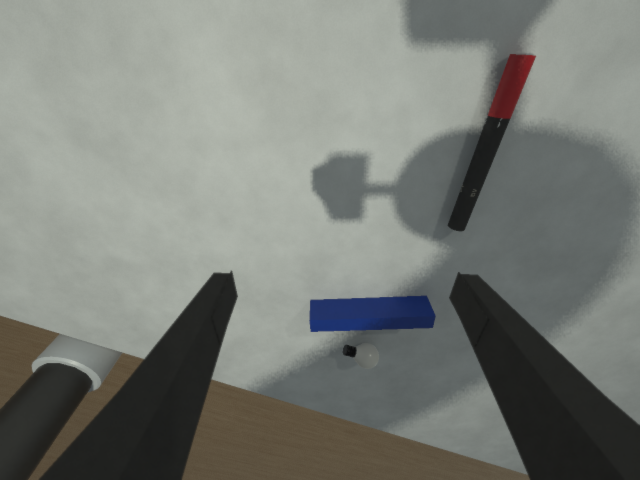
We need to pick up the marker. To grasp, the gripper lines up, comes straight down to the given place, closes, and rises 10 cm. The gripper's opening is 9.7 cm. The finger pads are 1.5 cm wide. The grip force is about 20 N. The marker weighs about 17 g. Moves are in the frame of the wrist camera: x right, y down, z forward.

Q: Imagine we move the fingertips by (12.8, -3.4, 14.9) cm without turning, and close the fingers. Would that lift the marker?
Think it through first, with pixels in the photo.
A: Open fingertips: (411, 225) and (511, 226)
Their height above the table: 0.6 cm
Way in: clear.
The fingers overlap it by 1.0 cm from their tips.
Width at the pads: 1.5 cm
Once gripped, the pads press on it head-on.
Weight: about 17 g
Center of mass: (484, 154), 6.8 cm horizontally from the middle of where it's gripped
The pads can hold that.
Answer: Yes
